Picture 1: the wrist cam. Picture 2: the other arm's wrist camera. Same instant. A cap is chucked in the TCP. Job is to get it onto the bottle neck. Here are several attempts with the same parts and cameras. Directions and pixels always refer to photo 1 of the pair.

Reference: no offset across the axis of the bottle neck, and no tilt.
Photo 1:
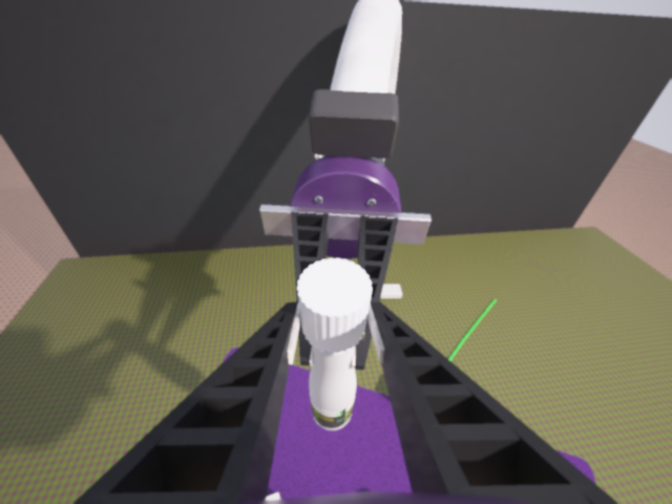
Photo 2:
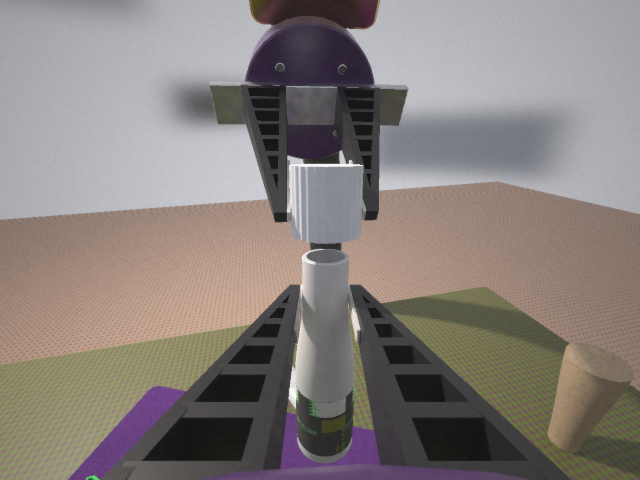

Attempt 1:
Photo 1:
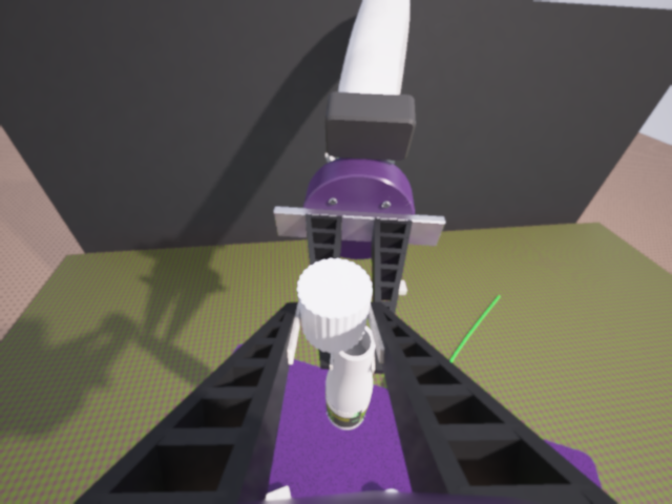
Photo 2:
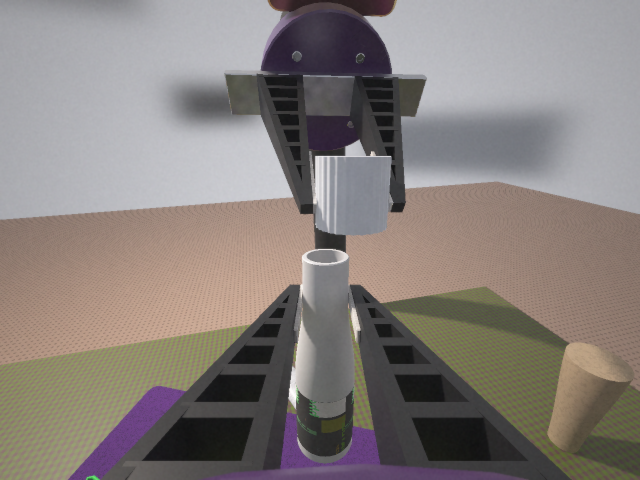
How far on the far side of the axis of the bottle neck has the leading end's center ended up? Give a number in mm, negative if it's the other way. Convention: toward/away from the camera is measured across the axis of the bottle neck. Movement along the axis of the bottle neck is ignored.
0
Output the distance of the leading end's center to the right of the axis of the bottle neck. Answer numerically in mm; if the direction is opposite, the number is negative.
-9
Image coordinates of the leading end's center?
(333,323)

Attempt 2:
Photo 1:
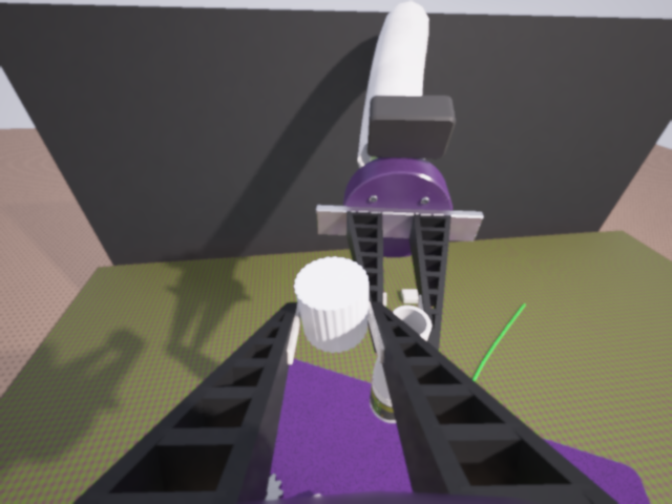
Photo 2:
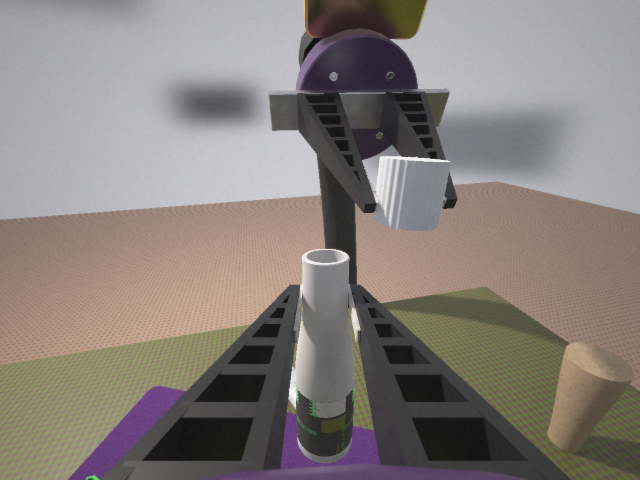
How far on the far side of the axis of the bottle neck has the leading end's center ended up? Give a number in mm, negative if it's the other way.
-15
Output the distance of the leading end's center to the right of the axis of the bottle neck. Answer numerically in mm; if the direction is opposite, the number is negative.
-31
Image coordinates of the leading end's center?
(335,324)

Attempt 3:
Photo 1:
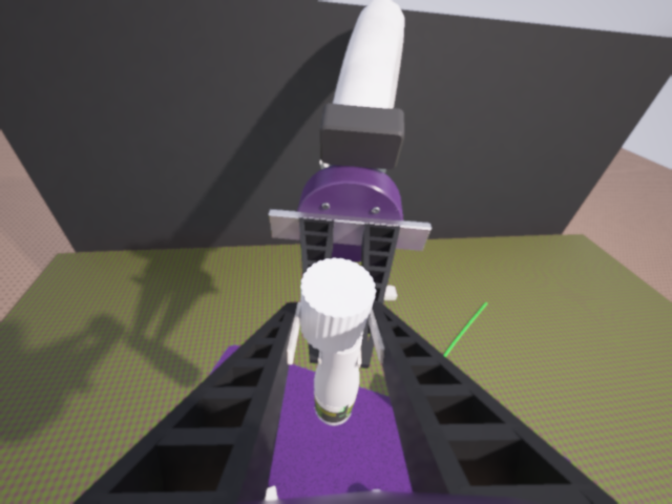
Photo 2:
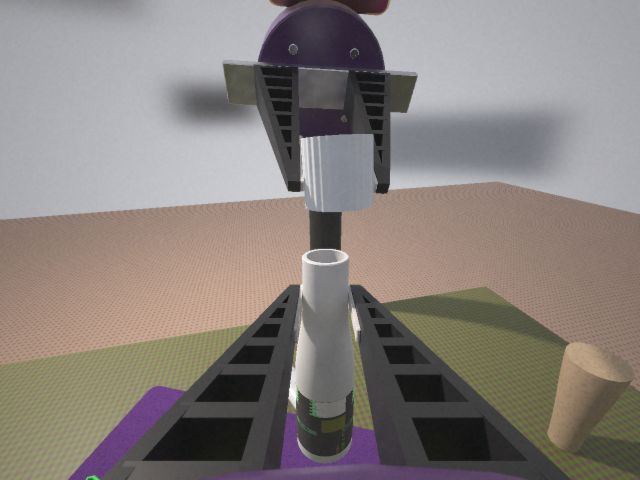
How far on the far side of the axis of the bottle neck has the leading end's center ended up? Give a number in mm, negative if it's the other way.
-6
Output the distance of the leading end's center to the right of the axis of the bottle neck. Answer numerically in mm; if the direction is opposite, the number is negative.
-5
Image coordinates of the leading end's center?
(332,323)
